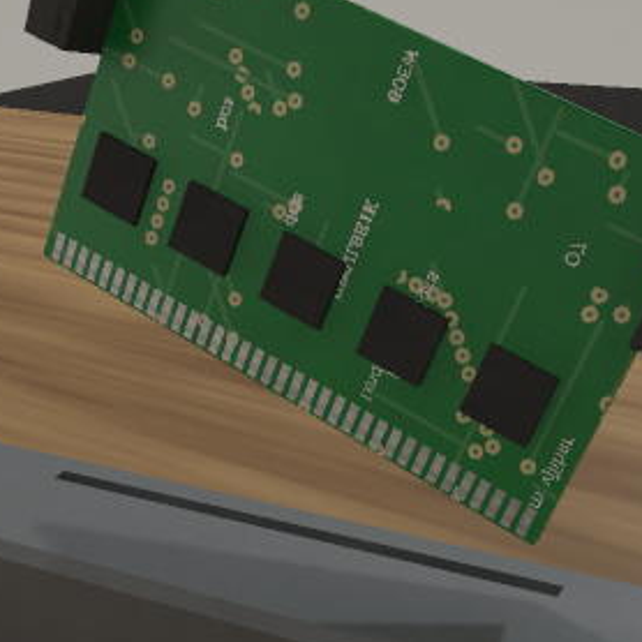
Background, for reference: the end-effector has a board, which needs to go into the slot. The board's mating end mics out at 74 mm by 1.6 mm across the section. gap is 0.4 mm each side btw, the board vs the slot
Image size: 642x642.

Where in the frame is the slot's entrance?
(282, 526)
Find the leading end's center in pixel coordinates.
(272, 388)
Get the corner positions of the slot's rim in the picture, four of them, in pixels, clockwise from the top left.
(57, 478), (68, 471), (558, 585), (550, 595)
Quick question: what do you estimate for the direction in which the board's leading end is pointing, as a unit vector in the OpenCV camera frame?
[-0.36, 0.84, 0.41]
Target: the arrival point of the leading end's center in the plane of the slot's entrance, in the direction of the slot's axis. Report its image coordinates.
(282, 526)
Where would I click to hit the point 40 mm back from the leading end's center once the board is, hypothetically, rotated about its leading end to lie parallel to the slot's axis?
(246, 46)
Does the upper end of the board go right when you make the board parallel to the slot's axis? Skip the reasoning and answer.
no
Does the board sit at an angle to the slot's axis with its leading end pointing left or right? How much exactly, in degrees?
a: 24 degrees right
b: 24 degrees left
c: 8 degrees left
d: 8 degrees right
b
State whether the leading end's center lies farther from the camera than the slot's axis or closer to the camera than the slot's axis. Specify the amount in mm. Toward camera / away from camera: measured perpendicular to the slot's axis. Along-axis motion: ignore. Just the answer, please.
farther, 0.1 mm
